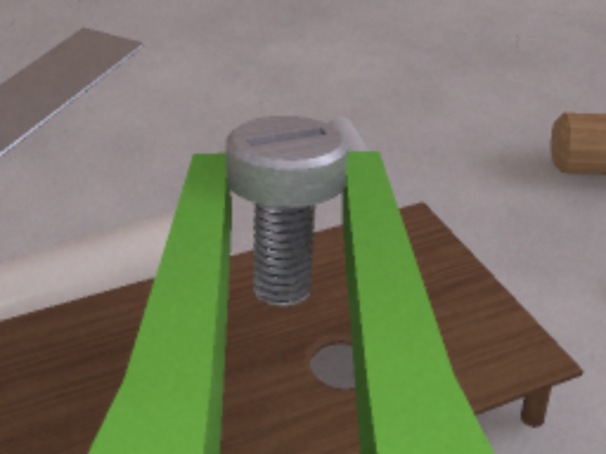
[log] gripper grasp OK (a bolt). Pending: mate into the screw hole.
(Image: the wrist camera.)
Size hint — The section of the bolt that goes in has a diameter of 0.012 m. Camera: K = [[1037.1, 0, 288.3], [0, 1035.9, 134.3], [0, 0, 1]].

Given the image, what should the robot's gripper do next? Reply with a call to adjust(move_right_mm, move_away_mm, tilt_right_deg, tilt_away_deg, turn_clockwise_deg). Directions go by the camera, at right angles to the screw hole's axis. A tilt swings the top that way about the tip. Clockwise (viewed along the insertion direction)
adjust(12.7, -6.0, 0, -9, 0)
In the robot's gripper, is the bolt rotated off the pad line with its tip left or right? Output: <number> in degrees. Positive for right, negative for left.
-2
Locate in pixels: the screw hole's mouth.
[343, 360]
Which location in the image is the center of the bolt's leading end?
[282, 291]
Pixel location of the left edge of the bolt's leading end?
[253, 289]
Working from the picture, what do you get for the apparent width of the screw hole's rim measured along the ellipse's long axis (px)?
65
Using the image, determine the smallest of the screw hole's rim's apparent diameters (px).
47
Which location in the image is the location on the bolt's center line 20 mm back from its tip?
[285, 202]
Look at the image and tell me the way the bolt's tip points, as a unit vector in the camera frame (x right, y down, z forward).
[-0.03, 0.91, 0.41]
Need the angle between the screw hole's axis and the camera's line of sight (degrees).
45
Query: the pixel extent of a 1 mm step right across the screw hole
5.0
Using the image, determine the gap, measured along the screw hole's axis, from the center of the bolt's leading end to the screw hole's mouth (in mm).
12.5
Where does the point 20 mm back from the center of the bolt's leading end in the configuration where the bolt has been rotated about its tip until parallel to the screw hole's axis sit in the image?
[283, 211]
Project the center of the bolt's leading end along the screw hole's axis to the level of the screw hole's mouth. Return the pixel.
[281, 337]
